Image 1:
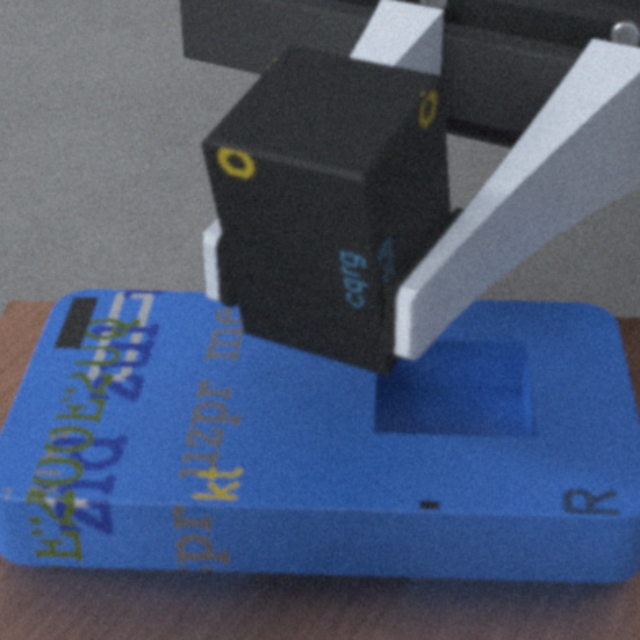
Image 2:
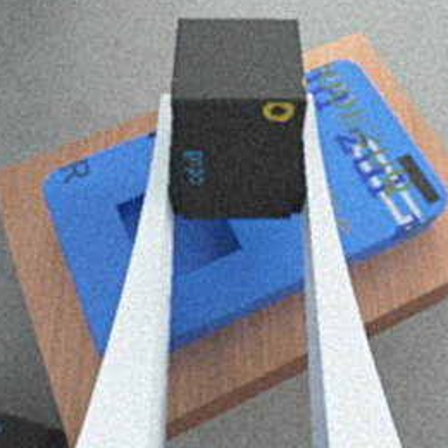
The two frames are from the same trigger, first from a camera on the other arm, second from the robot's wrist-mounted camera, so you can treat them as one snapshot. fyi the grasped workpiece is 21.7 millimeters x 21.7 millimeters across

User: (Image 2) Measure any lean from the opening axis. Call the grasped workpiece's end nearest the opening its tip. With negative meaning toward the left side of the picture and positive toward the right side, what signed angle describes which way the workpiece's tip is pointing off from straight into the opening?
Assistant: -2°
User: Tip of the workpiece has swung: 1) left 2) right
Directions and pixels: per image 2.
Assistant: 1
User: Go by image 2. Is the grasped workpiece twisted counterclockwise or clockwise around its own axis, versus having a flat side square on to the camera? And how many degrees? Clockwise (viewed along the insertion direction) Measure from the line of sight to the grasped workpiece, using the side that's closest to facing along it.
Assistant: counterclockwise, 1°
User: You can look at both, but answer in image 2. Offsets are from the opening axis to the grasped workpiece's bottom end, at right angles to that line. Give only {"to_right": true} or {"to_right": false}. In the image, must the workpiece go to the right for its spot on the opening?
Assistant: {"to_right": false}
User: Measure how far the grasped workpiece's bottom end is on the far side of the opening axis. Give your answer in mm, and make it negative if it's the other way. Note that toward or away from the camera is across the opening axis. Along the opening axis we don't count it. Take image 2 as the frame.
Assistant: 3.8
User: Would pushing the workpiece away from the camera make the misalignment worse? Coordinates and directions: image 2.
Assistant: Yes
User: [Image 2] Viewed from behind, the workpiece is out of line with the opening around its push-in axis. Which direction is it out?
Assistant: Clockwise
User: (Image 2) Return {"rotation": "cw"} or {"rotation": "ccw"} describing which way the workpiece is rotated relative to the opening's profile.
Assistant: {"rotation": "cw"}
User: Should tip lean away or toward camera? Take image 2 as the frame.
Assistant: away
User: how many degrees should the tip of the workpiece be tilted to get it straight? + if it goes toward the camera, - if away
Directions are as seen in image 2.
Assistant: -12°
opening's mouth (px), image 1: [453, 385]
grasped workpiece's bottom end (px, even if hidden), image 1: [351, 304]
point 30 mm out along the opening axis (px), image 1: [465, 202]
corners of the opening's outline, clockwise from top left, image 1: [377, 338], [526, 342], [538, 437], [373, 433]
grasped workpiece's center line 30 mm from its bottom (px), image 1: [326, 128]
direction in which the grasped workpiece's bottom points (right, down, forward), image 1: [0.09, 0.70, 0.71]
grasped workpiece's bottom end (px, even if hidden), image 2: [236, 178]
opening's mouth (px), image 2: [177, 226]
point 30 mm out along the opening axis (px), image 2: [161, 166]
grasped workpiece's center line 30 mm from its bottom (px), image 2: [238, 71]
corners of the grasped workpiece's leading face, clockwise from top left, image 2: [190, 142], [282, 143], [287, 218], [185, 218]
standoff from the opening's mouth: 13.1 mm
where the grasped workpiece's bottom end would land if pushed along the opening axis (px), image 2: [236, 203]
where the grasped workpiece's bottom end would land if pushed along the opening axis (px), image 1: [351, 380]
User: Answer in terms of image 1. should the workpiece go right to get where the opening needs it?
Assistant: yes
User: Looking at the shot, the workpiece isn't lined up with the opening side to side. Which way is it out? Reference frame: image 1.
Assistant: Left
